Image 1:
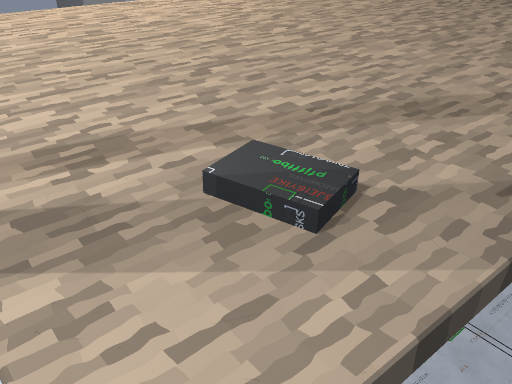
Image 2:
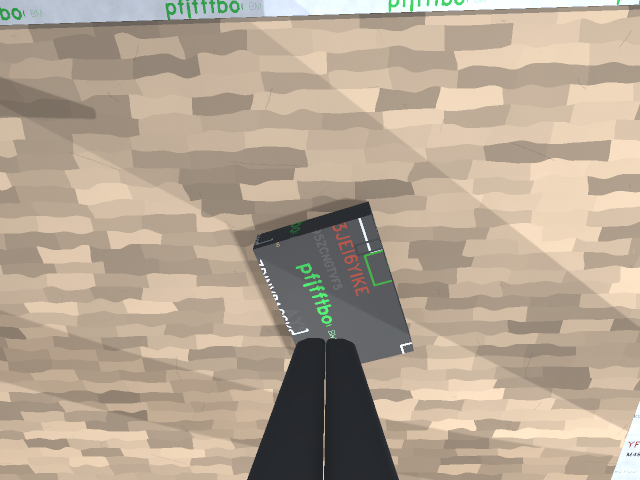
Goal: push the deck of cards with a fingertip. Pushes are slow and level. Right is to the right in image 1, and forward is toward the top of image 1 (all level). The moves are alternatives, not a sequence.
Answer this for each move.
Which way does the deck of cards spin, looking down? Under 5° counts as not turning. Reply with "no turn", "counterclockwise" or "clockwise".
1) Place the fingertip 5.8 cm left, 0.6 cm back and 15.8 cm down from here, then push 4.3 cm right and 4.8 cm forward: counterclockwise
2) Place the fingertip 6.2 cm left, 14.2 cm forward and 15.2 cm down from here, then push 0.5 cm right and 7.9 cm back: counterclockwise
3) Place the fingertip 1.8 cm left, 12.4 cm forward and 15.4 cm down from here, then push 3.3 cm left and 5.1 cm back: no turn
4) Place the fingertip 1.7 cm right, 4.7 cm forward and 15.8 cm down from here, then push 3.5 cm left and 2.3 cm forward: counterclockwise
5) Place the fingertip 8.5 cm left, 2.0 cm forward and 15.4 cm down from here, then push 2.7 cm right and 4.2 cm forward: no turn
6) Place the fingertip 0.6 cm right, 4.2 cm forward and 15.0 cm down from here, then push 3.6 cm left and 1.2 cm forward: no turn
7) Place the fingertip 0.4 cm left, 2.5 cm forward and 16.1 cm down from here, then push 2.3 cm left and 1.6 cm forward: no turn
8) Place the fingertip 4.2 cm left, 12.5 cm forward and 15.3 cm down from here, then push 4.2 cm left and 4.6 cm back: counterclockwise
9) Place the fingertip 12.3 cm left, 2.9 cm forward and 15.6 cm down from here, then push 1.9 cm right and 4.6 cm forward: clockwise
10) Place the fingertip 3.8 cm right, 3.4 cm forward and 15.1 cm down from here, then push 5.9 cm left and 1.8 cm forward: no turn
